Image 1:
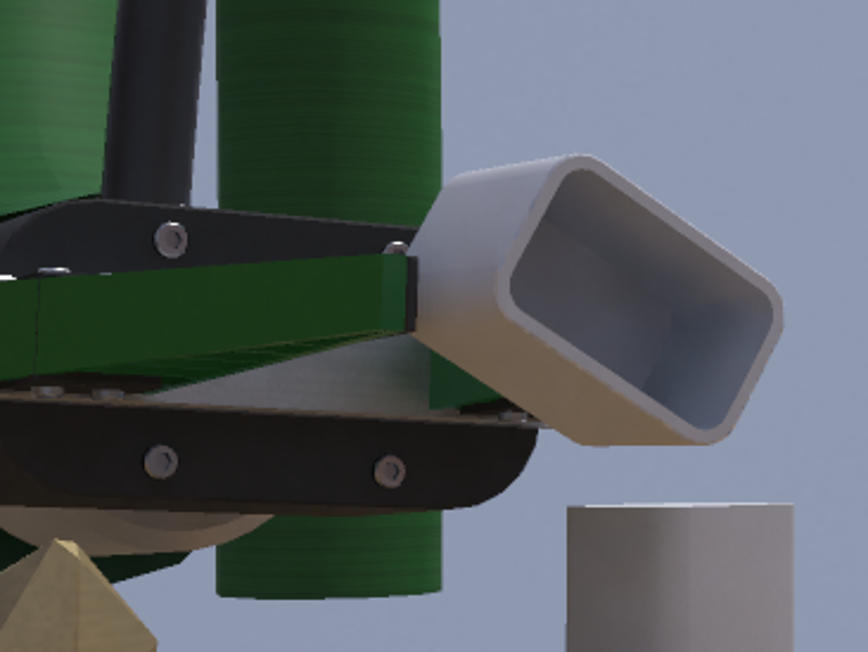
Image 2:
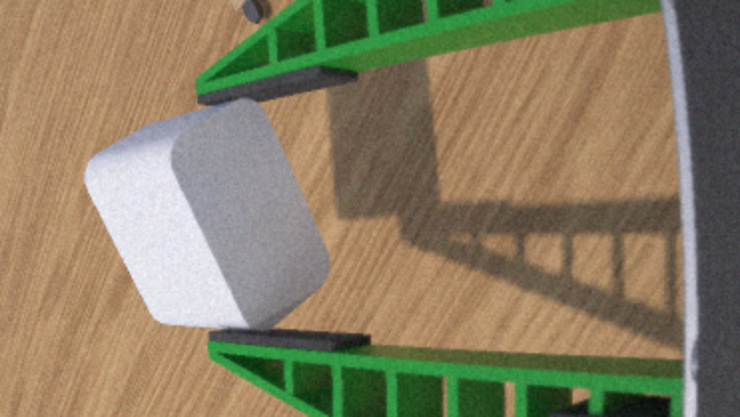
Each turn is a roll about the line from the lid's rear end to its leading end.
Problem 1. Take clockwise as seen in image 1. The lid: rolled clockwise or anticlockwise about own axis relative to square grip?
clockwise
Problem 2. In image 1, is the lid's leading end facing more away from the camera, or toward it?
toward
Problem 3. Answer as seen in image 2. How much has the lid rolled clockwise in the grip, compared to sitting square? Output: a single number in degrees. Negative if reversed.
-27.5
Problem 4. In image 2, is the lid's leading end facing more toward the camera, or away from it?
away
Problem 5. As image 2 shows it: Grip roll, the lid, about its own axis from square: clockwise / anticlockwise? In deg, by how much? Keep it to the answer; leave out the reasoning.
anticlockwise, 27.5°
